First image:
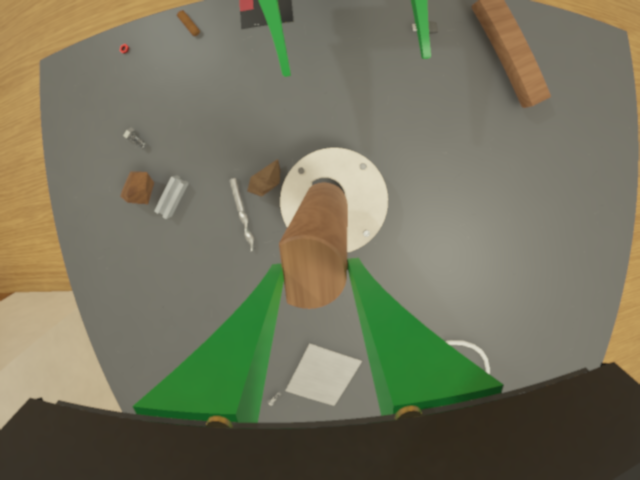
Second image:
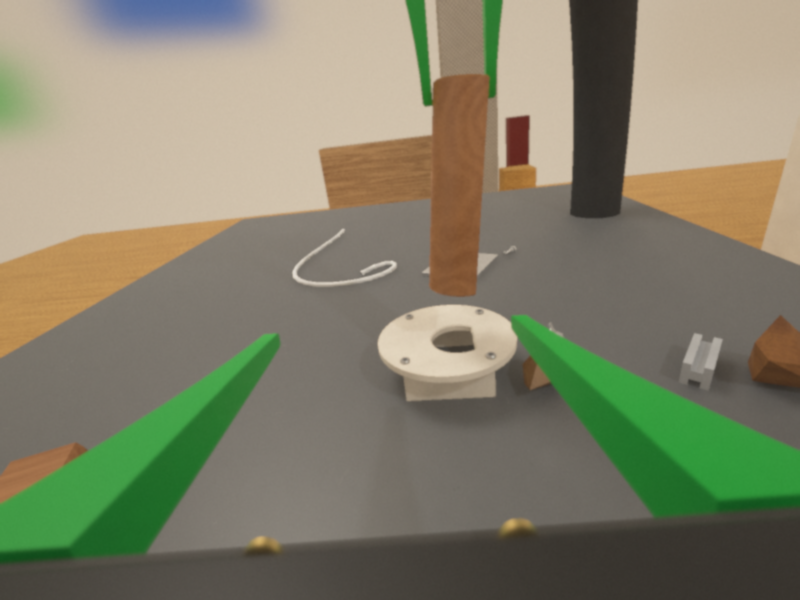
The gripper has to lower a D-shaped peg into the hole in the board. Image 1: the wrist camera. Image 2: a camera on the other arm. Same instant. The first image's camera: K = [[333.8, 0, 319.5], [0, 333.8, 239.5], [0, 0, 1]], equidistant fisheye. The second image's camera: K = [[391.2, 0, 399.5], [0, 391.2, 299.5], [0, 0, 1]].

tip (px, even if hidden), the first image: (324, 205)
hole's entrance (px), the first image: (324, 198)
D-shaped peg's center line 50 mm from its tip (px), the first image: (319, 224)
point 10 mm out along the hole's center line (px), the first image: (325, 199)
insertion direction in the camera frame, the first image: [-0.01, -0.26, 0.96]
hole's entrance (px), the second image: (457, 337)
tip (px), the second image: (457, 288)
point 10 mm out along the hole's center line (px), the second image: (457, 325)
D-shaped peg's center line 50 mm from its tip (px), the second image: (460, 213)
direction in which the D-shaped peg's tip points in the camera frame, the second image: [0.01, 0.94, 0.34]
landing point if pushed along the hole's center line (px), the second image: (460, 337)
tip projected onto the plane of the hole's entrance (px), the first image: (323, 198)

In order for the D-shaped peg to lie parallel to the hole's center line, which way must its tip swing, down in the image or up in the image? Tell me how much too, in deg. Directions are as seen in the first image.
down, 5°

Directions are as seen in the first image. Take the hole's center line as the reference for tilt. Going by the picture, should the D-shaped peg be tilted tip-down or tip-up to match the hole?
tip-down

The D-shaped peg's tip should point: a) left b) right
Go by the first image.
a

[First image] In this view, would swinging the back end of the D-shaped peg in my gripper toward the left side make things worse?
Yes

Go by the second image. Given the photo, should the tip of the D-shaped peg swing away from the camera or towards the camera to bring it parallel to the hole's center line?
away

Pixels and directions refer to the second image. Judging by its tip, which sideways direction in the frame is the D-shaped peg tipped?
Left

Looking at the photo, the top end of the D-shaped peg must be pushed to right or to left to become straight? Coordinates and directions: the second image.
left
